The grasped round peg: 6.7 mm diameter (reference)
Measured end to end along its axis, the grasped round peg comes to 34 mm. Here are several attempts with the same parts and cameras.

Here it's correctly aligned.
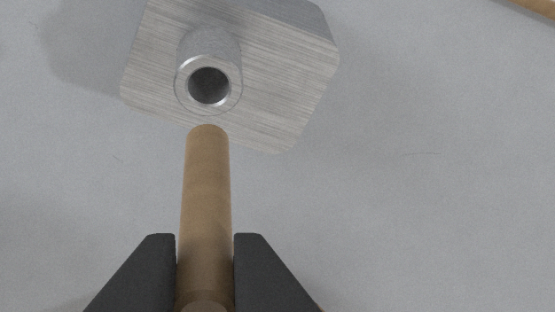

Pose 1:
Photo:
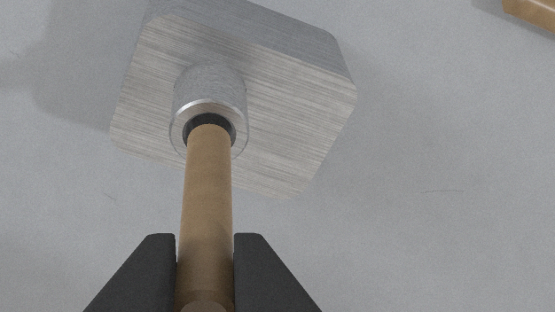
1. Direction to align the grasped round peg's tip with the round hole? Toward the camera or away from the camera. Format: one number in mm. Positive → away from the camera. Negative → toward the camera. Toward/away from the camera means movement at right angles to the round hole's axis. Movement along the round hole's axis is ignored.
-0.3
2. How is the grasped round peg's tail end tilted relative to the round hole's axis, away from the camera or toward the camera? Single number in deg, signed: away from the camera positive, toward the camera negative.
0.0
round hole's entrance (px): (209, 135)
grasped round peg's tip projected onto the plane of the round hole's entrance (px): (209, 136)
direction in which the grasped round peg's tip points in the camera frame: [-0.02, -0.56, 0.83]
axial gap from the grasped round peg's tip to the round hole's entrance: 0.8 mm

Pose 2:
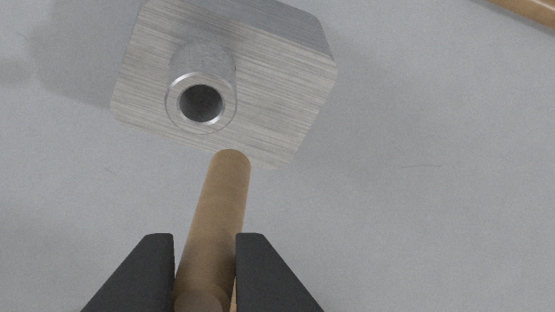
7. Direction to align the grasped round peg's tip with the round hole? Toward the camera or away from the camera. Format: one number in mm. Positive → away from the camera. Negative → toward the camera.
-3.6
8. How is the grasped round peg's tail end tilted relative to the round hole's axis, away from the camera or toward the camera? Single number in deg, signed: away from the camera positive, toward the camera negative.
-10.3
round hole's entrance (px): (200, 105)
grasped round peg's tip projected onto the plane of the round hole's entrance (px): (229, 123)
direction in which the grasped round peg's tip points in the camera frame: [0.10, -0.41, 0.91]
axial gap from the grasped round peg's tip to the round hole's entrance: 12.5 mm
